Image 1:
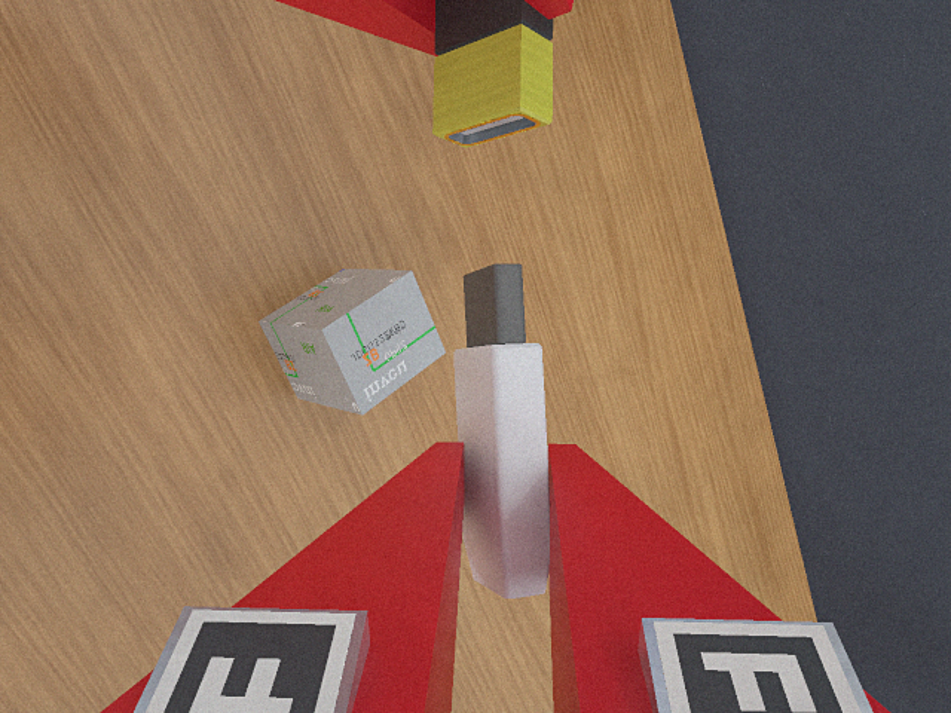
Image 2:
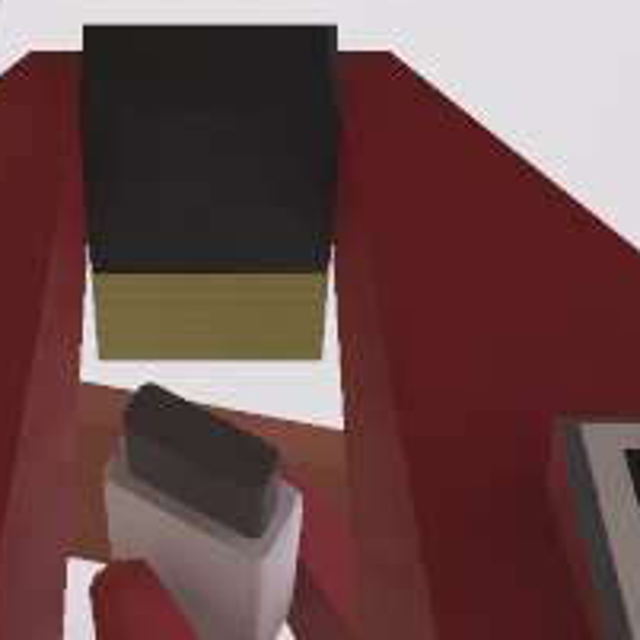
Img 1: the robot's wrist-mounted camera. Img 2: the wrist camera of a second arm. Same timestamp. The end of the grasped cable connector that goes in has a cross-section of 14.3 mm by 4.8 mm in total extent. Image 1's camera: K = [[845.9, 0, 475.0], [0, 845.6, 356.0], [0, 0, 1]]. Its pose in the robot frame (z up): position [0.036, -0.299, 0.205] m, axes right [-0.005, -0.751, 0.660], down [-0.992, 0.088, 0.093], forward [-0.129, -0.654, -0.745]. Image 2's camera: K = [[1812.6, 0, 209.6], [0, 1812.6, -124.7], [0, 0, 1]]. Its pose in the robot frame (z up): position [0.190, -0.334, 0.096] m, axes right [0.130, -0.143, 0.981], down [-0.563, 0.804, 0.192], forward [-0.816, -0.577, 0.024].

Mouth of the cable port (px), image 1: [491, 130]
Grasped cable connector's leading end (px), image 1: [491, 269]
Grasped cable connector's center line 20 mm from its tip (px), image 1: [498, 400]
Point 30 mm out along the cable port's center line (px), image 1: [488, 325]
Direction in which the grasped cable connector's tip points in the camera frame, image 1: [-0.05, -1.00, 0.02]
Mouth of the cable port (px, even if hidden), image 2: [210, 320]
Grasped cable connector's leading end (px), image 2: [201, 436]
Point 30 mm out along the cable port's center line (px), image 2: [210, 498]
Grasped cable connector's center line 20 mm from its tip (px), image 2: [202, 517]
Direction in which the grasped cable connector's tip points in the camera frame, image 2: [0.00, -0.63, -0.78]
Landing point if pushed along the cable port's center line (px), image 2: [200, 305]
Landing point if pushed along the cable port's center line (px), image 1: [493, 134]
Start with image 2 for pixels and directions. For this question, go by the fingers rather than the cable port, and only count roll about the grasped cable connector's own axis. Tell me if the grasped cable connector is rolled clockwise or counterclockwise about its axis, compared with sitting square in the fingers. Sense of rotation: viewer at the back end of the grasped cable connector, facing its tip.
Clockwise
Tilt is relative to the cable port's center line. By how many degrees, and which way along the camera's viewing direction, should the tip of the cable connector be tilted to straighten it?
6° away from the camera
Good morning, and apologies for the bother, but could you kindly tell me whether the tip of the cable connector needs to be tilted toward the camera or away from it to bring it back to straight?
Away
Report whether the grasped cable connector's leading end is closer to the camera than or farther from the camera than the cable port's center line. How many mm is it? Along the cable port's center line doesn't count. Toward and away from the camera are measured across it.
1.4 mm farther
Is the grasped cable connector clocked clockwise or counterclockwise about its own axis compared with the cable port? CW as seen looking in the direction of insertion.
Counterclockwise
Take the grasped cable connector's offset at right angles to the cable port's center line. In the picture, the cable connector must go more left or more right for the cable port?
More right
